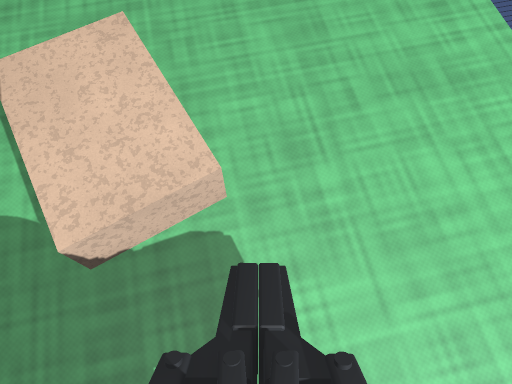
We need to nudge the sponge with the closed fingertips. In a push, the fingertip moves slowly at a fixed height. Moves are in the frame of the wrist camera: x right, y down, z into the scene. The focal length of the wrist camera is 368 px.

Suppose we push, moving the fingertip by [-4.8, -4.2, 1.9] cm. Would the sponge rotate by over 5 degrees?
No.
